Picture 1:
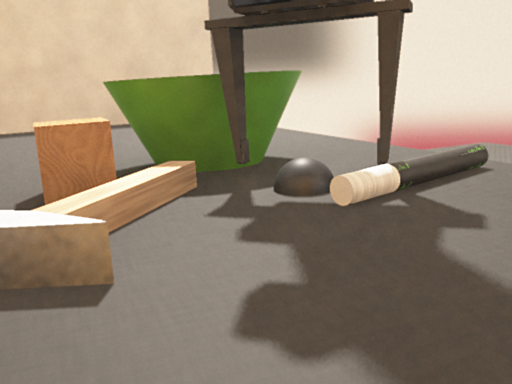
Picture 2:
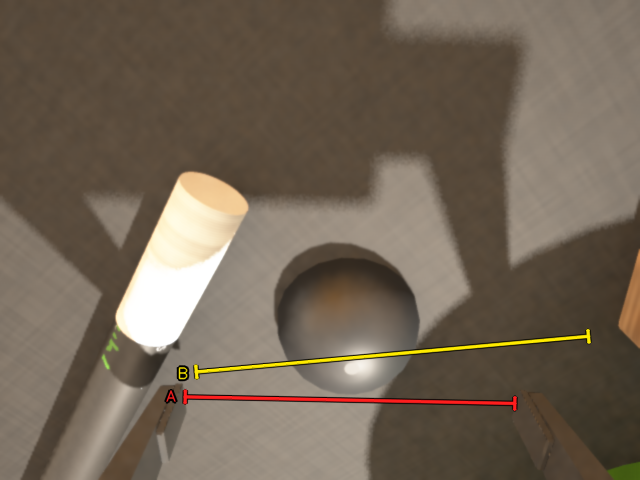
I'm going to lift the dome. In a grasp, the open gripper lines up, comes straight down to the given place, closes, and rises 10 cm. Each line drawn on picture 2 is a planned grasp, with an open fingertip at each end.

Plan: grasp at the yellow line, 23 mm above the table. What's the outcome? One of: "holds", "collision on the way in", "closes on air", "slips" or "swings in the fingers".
closes on air
